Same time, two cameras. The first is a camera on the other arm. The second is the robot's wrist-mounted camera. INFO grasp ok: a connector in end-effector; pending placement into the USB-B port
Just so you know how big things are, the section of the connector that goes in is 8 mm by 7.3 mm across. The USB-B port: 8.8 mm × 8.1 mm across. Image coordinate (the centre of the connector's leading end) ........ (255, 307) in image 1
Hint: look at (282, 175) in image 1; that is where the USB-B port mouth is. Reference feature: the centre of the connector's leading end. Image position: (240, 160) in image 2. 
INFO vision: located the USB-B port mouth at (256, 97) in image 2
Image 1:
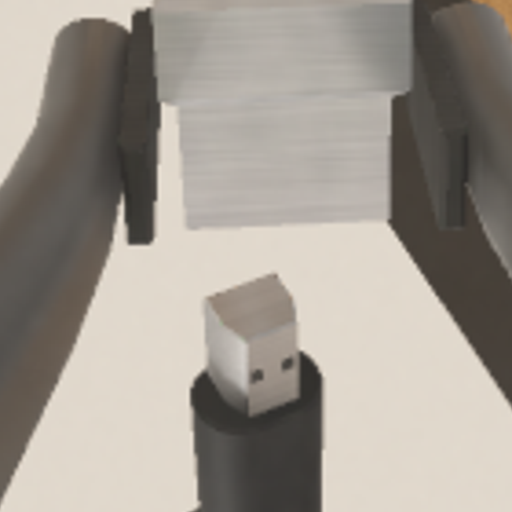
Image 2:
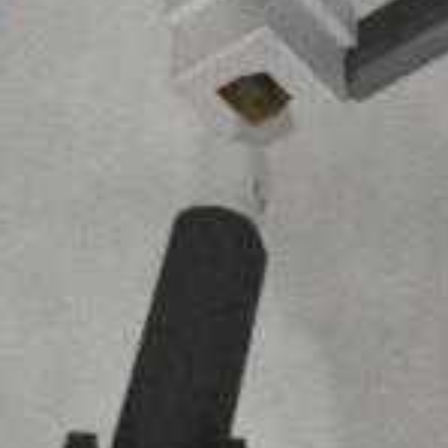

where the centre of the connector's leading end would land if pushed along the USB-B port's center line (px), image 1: (249, 180)

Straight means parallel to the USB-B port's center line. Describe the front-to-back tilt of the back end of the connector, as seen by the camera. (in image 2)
Leaning away from the camera

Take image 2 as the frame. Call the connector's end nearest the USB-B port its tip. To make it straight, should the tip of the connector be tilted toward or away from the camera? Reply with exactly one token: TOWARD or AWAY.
AWAY
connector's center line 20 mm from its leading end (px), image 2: (207, 293)

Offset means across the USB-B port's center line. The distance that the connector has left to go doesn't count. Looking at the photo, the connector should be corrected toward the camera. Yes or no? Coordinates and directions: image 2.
No
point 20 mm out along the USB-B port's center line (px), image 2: (250, 205)
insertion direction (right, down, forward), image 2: [0.13, -0.71, 0.69]

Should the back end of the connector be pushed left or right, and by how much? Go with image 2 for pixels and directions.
Right, 8°

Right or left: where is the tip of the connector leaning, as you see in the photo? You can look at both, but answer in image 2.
right
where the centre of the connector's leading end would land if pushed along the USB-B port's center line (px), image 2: (245, 81)
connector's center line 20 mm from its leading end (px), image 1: (258, 432)
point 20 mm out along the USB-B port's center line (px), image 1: (287, 342)

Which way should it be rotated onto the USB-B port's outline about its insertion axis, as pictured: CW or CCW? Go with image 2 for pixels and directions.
CCW

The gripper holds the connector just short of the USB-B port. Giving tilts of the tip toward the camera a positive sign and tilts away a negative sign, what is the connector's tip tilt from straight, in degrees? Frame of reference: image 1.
+10°

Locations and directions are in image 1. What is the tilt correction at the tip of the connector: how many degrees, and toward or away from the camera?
10° away from the camera
